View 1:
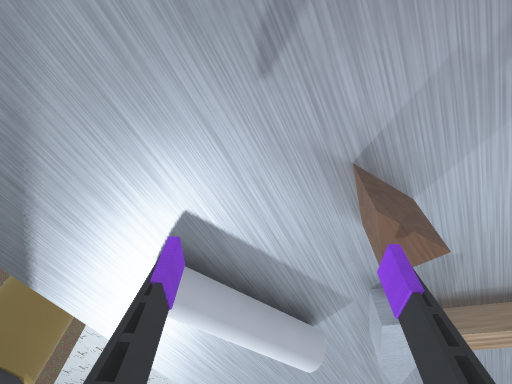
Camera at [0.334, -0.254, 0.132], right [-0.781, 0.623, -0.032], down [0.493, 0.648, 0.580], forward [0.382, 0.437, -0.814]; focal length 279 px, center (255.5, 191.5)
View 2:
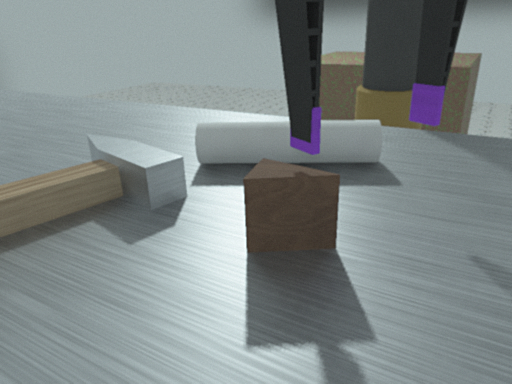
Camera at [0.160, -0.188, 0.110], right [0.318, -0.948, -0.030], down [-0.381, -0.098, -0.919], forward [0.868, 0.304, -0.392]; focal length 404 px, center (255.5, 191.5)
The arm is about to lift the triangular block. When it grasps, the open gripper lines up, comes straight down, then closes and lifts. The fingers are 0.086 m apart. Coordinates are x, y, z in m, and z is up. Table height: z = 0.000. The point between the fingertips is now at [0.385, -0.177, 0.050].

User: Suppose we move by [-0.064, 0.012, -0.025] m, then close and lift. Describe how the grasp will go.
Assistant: The fingers miss it, and close on air.

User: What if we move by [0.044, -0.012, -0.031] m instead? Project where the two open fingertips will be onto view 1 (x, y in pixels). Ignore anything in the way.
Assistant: [127, 230] and [280, 235]

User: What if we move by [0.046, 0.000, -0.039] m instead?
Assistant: [148, 233] and [288, 238]

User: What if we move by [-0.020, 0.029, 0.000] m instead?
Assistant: [260, 268] and [452, 275]

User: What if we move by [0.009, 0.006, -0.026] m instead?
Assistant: [191, 228] and [353, 233]

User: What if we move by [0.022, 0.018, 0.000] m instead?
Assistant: [179, 290] and [353, 296]

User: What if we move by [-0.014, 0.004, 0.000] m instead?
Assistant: [211, 242] and [417, 249]
